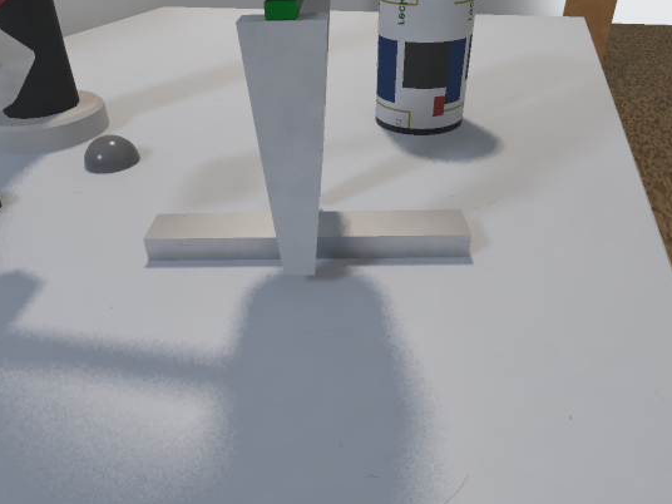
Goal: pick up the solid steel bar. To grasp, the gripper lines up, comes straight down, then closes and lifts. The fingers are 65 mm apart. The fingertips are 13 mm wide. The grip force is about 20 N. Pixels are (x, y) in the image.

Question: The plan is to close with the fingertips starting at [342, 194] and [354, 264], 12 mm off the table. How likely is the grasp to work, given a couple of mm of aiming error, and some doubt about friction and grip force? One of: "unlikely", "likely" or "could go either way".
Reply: could go either way
